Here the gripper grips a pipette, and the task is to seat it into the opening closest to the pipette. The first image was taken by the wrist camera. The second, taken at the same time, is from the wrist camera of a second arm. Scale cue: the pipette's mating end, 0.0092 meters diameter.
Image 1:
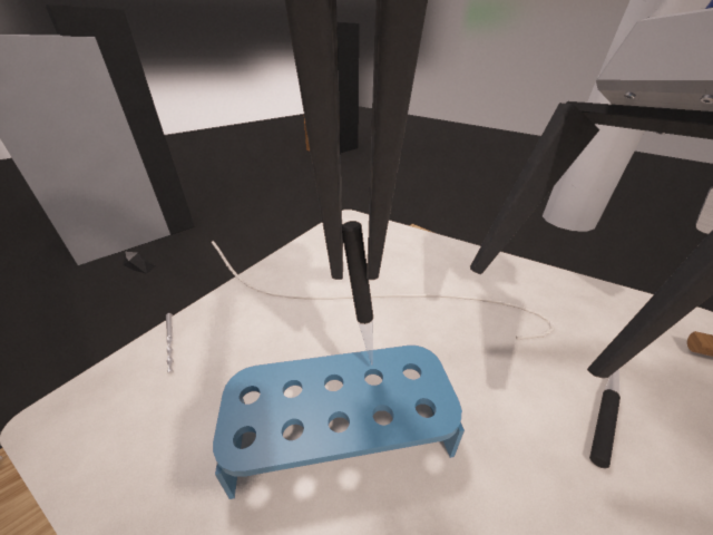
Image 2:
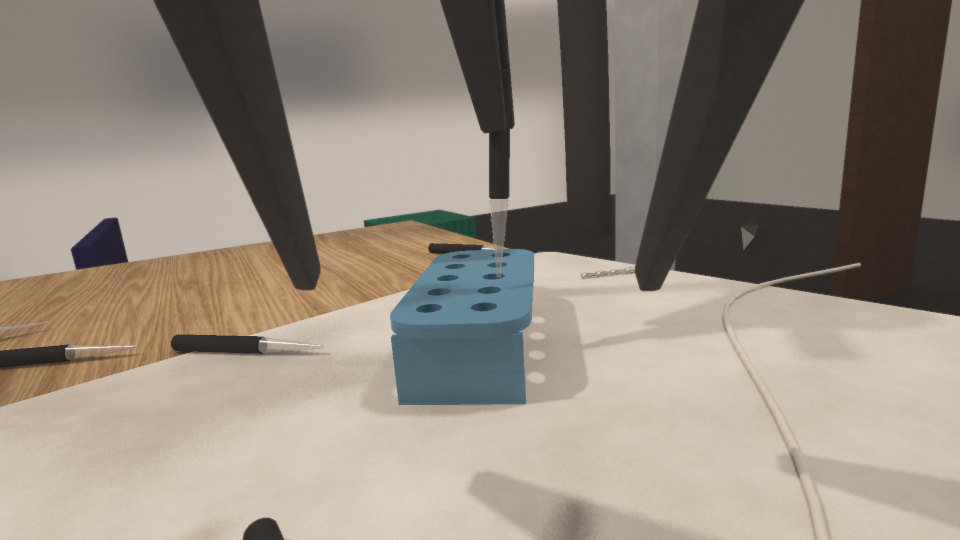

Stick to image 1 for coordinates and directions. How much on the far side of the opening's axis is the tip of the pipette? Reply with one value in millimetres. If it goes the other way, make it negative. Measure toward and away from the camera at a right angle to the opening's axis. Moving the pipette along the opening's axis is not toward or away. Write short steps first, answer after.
Image 1: lower end at [372, 363], opening at [373, 376]
Image 2: lower end at [498, 277], opening at [489, 290]
Let g be the gap along the axis, d the offset away from image 1's camera, and s the offset to the right in image 1
s ≈ -1.5 mm
In image 1 it looks 7.7 mm out along the axis: 0.58 g + 0.81 d = 7.7
In image 2 it looks 6.0 mm out along the axis: 0.96 g - 0.11 d - 0.27 s = 6.0
Solving: g = 6.4 mm, d = 4.9 mm
Answer: 4.9

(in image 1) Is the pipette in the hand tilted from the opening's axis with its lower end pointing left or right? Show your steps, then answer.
Lower end at [372, 363]
50 mm back along its center line: [362, 303]
If it were straight, that would be at [375, 305]
The difference has a component of 12.3 px left
At about 1.82 px/mm, that's 12.3 / 1.82 = 6.8 mm
Its top leans asin(6.8 / 50) = 8° that way, so its lower end points right
Answer: Right

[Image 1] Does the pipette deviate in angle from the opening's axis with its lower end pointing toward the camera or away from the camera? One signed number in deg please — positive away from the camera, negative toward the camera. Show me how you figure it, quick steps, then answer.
If it were straight, the pipette would be seen about 38° from end-on
It's seen about 40° from end-on
Its top leans 40 - 38 = 2° away from the camera, so its lower end points toward the camera
Answer: -2

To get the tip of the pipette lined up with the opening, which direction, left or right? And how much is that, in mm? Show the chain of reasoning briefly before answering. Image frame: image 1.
Lower end at [372, 363], opening at [373, 376]
Gap along the axis ≈ 6.4 mm
Pushed straight in, it lands at [371, 370]
Its miss has a component of 2.3 px left
Scale that way ≈ 1.56 px/mm
Offset = 2.3 / 1.56 = 1.5 mm
Answer: Right, 1.5 mm
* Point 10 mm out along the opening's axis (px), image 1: [374, 366]
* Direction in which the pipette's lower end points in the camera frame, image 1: [0.13, 0.83, 0.55]
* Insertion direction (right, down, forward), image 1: [-0.01, 0.82, 0.58]
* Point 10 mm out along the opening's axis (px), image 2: [487, 270]
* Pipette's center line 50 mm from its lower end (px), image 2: [499, 175]
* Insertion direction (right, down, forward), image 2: [0.07, 0.97, 0.25]
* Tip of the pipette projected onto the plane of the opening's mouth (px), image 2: [499, 289]
